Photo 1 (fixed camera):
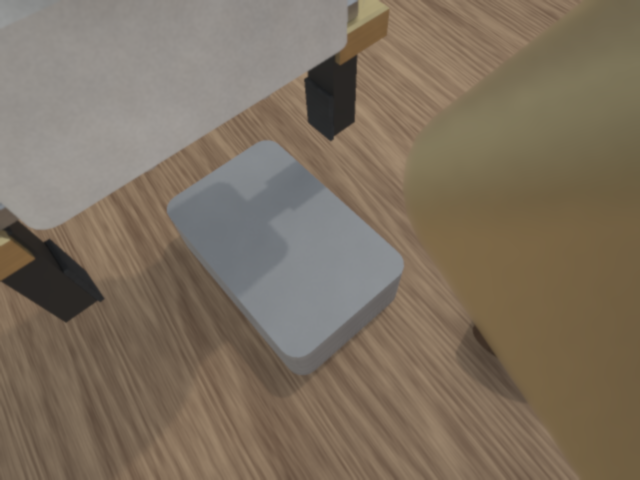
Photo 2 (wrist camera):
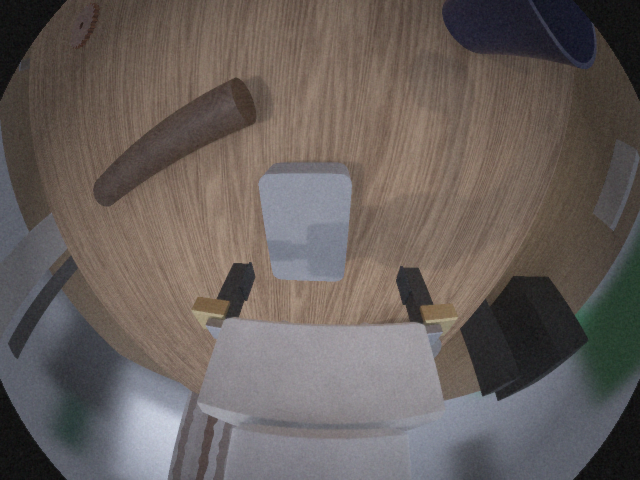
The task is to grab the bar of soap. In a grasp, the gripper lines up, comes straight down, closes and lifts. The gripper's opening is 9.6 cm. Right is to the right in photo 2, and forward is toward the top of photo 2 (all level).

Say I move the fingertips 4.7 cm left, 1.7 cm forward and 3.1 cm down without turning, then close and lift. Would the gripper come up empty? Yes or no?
Yes

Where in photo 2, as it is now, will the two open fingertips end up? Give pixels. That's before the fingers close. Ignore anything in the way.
(207, 223) and (328, 224)

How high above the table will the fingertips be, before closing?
1.5 cm
